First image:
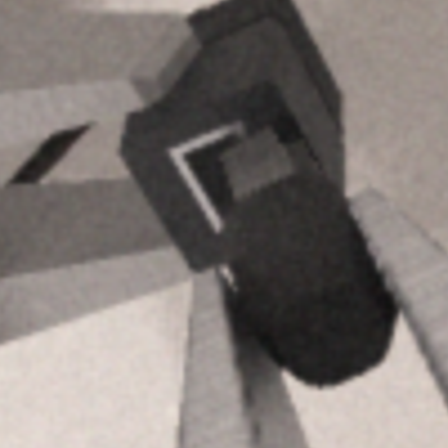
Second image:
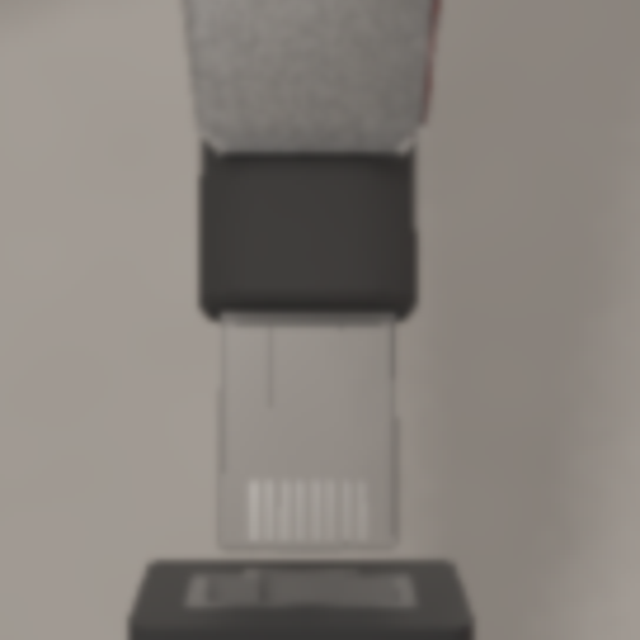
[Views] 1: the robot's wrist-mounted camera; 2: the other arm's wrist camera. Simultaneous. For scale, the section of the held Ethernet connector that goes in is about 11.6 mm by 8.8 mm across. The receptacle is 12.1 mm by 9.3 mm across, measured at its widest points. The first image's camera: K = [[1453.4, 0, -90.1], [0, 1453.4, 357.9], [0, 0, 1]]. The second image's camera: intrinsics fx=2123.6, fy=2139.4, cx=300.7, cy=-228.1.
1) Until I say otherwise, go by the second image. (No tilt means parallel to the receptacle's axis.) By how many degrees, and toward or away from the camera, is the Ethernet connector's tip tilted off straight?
13 degrees, toward the camera.
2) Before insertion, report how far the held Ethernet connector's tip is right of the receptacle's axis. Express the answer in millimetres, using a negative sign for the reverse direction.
+0.4
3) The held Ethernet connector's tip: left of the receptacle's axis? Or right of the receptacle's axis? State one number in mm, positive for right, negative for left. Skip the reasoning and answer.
+0.4
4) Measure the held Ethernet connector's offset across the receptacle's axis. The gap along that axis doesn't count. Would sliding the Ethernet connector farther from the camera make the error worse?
Yes
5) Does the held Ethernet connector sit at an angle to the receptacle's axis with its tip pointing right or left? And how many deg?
0°
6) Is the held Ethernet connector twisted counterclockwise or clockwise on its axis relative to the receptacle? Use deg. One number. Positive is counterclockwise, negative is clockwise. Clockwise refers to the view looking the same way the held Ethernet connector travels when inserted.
0
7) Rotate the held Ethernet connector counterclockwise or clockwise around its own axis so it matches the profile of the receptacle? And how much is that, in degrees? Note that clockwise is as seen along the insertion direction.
0°
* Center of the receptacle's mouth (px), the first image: (231, 182)
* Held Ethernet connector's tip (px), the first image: (267, 178)
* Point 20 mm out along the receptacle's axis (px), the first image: (222, 280)
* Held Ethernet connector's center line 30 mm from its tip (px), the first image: (320, 309)
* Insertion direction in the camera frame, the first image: [0.22, -0.62, 0.76]
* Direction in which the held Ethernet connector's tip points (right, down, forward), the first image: [0.03, -0.53, 0.84]
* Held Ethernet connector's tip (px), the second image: (308, 550)
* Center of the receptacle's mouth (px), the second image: (301, 590)
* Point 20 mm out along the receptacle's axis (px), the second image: (301, 265)
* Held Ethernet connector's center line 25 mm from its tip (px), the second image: (307, 167)
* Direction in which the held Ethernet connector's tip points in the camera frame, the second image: [0.00, 0.93, -0.38]
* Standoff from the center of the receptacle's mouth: 1.6 mm
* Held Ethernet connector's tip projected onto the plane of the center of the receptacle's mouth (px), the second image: (308, 576)
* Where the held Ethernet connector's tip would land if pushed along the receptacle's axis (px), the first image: (267, 171)
